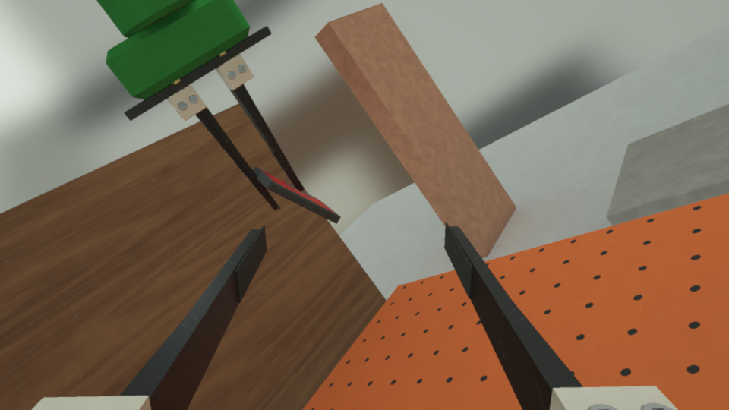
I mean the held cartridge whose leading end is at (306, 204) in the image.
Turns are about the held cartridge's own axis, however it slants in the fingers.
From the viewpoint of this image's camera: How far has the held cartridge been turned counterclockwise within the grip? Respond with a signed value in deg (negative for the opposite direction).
27

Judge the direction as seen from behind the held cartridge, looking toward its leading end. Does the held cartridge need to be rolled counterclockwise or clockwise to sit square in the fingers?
Counterclockwise

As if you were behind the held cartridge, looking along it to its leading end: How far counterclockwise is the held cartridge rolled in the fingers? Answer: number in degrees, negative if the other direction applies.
-27
